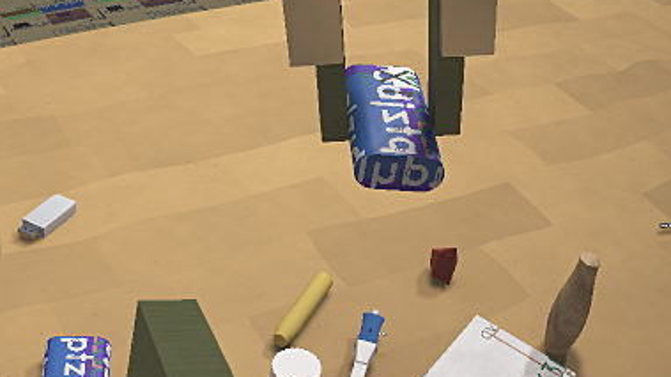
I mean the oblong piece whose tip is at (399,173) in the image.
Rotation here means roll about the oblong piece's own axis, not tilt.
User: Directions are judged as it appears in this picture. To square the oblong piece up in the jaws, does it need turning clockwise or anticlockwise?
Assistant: Anticlockwise
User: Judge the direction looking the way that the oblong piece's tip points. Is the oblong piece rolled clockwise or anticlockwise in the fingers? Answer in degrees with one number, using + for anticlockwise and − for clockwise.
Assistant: 8.8
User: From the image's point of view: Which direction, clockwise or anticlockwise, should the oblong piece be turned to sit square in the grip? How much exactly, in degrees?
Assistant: 8.8° anticlockwise
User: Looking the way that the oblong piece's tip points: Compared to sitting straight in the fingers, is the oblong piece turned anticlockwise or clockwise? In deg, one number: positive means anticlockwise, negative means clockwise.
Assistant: 8.8
